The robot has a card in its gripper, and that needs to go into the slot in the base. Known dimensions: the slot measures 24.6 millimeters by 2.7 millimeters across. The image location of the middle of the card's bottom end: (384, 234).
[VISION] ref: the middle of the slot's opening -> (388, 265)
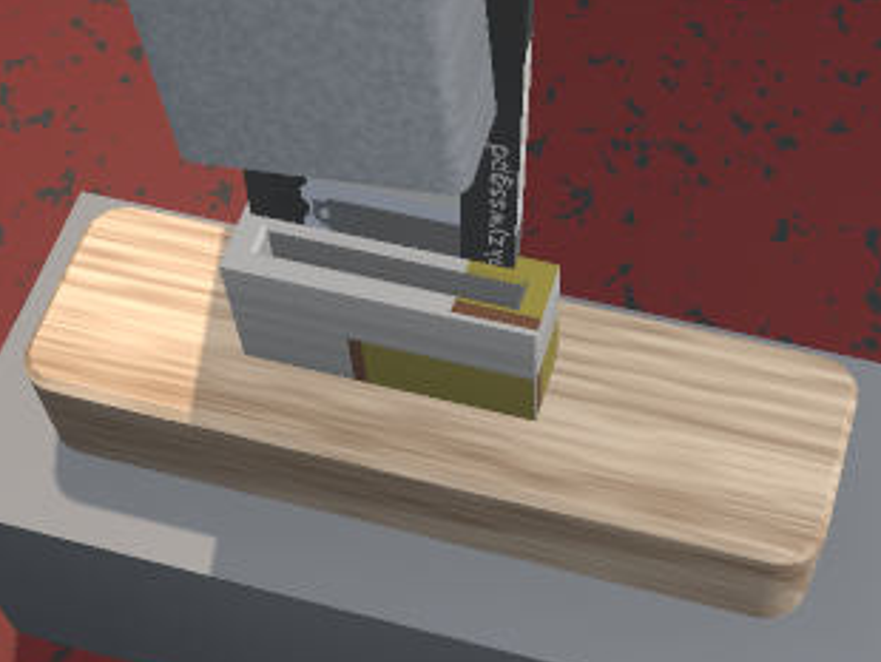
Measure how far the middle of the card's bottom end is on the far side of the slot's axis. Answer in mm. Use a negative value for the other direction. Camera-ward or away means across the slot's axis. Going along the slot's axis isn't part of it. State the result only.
0.0
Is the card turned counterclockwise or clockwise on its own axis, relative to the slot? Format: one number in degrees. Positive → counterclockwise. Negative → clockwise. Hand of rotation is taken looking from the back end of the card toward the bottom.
+2
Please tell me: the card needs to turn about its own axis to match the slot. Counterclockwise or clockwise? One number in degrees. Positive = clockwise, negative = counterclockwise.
+2
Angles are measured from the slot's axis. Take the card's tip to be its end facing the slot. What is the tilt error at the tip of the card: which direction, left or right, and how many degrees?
Left, 3°
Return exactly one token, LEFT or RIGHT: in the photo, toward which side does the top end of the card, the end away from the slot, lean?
RIGHT
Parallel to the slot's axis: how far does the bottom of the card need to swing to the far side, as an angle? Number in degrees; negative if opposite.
+1
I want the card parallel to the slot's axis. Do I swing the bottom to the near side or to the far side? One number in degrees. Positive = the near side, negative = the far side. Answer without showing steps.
-1
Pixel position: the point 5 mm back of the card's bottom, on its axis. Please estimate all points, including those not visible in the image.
(382, 194)
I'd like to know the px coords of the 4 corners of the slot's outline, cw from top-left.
(266, 227), (523, 282), (515, 306), (256, 249)
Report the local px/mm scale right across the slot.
11.1
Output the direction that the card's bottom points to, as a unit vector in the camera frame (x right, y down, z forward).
[0.00, 0.45, 0.90]
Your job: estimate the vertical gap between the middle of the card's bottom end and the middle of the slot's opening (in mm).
4.4 mm
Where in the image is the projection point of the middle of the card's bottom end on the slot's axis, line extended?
(384, 234)
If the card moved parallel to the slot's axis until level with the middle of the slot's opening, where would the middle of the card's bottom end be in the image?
(388, 265)
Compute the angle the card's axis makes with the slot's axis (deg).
3°
